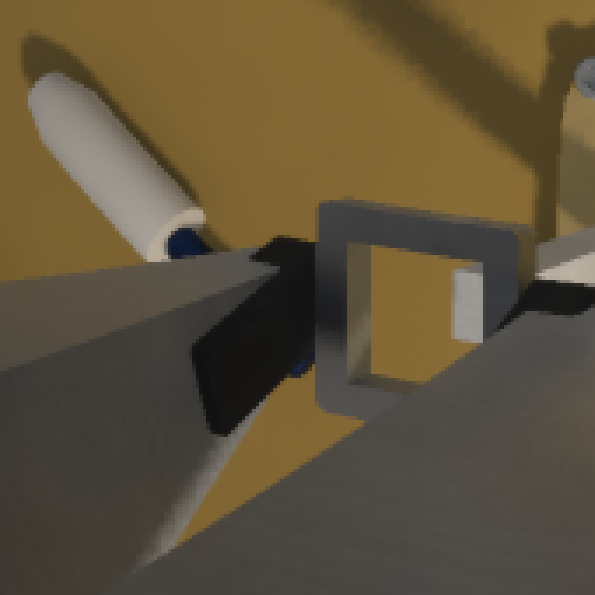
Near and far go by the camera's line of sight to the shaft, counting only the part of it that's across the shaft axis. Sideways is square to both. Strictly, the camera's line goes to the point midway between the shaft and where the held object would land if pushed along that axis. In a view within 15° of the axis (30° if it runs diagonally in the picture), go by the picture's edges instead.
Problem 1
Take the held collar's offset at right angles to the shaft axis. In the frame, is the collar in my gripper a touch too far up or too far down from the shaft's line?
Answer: up
